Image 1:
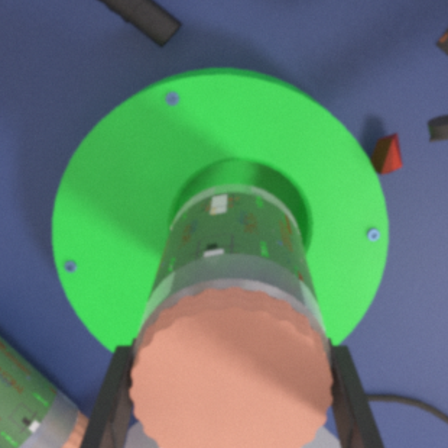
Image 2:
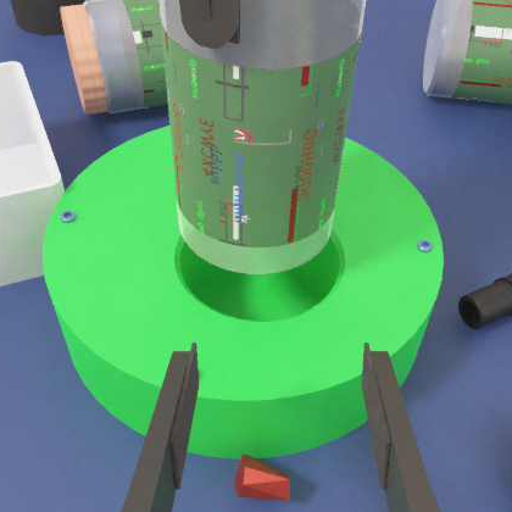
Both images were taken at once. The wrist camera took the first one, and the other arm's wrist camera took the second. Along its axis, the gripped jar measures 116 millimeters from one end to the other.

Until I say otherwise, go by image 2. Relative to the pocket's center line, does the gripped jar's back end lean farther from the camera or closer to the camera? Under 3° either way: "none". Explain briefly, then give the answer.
If it were straight, the gripped jar would be seen about 47° from end-on
It's seen about 48° from end-on
Its back end leans 48 - 47 = 1° farther from the camera, so its leading end points closer to the camera
Answer: none

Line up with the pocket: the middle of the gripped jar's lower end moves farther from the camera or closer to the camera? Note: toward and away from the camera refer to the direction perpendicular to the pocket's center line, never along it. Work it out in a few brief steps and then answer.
Image 2: leading end at (255, 222), pocket at (260, 255)
Image 1: leading end at (234, 246), pocket at (240, 228)
Let g be the gap along the axis, d the offset away from image 2's camera, and s the offset to the right in image 2
s ≈ -2.3 mm
In image 2 it looks 13.0 mm out along the axis: 0.7 g + 0.71 d = 13.0
In image 1 it looks -3.1 mm across the axis (right is positive): -0.96 d - 0.3 s = -3.1
Solving: g = 14.6 mm, d = 3.9 mm
Answer: Closer

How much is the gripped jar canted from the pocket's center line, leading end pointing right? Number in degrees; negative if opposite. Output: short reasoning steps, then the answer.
Leading end at (255, 222)
50 mm back along its center line: (259, 111)
If it were straight, that would be at (258, 112)
The difference has a component of 1.1 px right
At about 2.96 px/mm, that's 1.1 / 2.96 = 0.4 mm
Its back end leans asin(0.4 / 50) = 0° that way
Answer: 0
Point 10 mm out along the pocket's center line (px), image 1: (240, 236)
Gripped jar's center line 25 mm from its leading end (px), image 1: (233, 268)
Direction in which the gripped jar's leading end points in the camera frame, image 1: [0.01, -0.49, 0.87]
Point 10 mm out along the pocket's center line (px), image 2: (260, 237)
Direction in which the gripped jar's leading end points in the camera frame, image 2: [-0.05, 0.62, 0.78]
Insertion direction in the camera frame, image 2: [-0.05, 0.62, 0.79]
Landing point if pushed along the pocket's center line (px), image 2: (254, 248)
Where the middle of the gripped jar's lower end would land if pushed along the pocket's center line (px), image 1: (234, 235)
